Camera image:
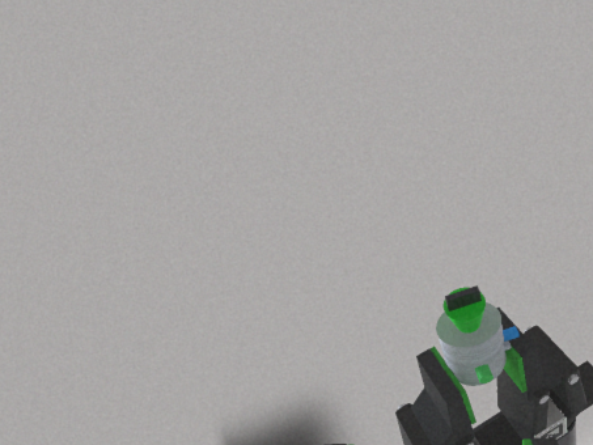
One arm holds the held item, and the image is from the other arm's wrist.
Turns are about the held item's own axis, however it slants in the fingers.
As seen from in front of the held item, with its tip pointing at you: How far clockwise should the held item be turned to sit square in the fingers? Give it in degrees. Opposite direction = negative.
-14
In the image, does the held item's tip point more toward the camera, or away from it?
toward
